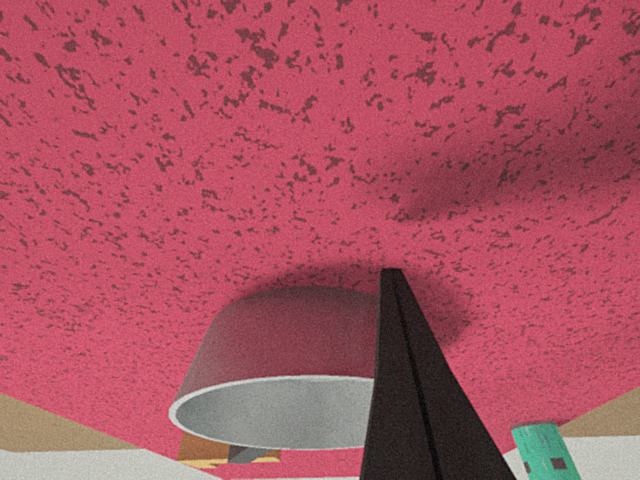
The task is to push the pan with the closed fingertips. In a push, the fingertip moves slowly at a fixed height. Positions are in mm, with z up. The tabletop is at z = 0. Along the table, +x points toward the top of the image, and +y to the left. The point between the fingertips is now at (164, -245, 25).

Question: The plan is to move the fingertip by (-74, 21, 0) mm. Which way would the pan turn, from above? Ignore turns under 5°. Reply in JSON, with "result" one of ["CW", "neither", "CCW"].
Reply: {"result": "neither"}

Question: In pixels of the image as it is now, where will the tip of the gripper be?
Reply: (331, 352)

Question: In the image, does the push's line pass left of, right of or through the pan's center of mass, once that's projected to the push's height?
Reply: Through it
